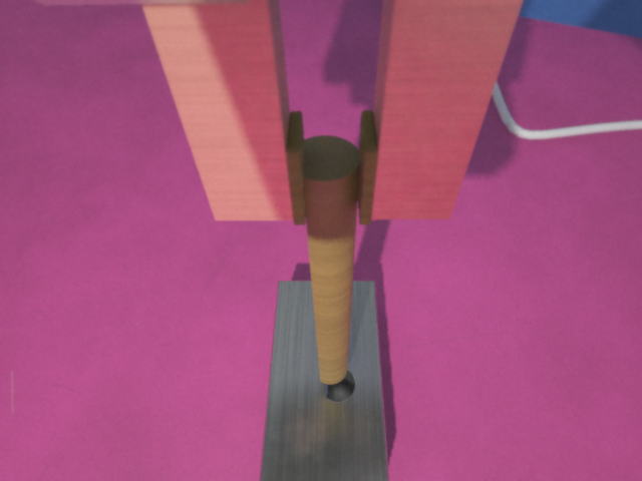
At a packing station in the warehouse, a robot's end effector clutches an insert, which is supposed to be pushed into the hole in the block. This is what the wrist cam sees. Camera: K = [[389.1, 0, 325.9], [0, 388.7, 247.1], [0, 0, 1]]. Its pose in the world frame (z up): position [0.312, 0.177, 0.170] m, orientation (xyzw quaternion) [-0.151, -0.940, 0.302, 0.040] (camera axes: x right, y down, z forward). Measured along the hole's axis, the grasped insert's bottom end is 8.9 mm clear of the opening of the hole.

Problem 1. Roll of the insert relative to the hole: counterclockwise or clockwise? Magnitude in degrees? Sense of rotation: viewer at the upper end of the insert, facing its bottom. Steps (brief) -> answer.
Across its bottom, its midline runs from (316, 367) to (343, 367)
Matched to the hole, that would run from (316, 367) to (343, 367)
So it's rolled about 0°
Answer: 0 degrees
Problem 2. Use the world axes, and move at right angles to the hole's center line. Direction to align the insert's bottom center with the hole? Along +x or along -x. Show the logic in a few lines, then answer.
Move right ≈ 2.7 mm, along [-0.95, 0.32, 0.00]
Move farther from the camera ≈ -3.1 mm, along [-0.32, -0.95, 0.00]
x: 2.7 × -0.95 + -3.1 × -0.32 = -1.6 mm
Answer: -x
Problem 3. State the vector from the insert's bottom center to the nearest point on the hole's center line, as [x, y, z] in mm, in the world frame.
[-1.5, 3.8, 0.0]
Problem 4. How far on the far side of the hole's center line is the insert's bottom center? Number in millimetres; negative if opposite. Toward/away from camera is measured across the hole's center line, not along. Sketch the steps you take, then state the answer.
Bottom at (330, 367), hole at (337, 383)
Gap along the axis ≈ 8.9 mm
Pushed straight in, it lands at (330, 374)
Its miss has a component of 8.4 px farther from the camera
Scale that way ≈ 2.7 px/mm
Offset = 8.4 / 2.7 = 3.1 mm
Answer: 3.1
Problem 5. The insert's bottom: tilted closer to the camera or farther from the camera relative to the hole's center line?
closer
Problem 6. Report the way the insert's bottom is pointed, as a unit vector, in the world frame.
[0.01, 0.05, -1.00]
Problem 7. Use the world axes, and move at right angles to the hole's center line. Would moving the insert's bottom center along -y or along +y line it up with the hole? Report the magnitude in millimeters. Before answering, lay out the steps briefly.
Move right ≈ 2.7 mm, along [-0.95, 0.32, 0.00]
Move farther from the camera ≈ -3.1 mm, along [-0.32, -0.95, 0.00]
y: 2.7 × 0.32 + -3.1 × -0.95 = 3.8 mm
Answer: 3.8 mm +y
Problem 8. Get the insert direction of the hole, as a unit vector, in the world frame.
[0.00, 0.00, -1.00]
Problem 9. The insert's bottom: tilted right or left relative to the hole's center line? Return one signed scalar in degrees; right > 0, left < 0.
0
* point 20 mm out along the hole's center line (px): (338, 365)
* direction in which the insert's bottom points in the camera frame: [0.02, 0.62, 0.78]
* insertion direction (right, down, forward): [0.02, 0.58, 0.81]
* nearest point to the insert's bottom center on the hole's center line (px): (337, 375)
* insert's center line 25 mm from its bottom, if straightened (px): (329, 340)
